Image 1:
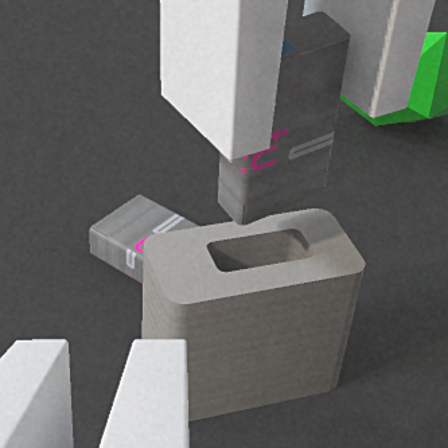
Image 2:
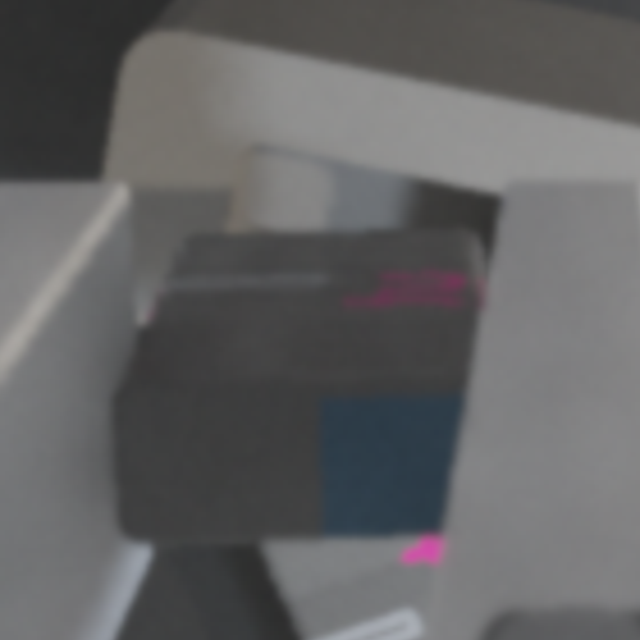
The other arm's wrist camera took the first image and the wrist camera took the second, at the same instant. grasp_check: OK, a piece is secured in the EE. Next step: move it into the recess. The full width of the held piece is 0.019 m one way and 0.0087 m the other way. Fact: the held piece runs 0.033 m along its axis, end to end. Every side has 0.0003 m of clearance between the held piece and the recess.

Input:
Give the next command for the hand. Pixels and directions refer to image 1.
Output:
Tilt the piece's back end 7° away from the viewer, pivoting on its tip. Roll it 13° clockwise, as seen from its back end. Shift the piece 0.8 mm to the left and 1.2 mm toward the viewer. Then slide it straight in.
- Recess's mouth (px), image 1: (260, 249)
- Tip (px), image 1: (271, 196)
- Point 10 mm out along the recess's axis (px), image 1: (265, 207)
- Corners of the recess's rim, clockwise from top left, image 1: (204, 243), (298, 227), (316, 256), (219, 273)
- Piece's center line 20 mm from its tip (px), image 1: (280, 108)
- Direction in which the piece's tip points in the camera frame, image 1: [-0.01, 0.64, 0.77]
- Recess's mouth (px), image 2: (370, 234)
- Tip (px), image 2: (330, 296)
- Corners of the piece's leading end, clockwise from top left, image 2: (174, 233), (481, 225), (483, 359), (180, 368)
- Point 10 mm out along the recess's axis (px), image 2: (354, 280)
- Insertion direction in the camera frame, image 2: [0.03, -0.26, 0.97]
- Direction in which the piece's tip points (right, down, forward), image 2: [-0.05, -0.18, 0.98]
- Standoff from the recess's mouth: 11.7 mm
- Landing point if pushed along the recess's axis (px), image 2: (351, 241)
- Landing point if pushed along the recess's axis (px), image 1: (264, 246)
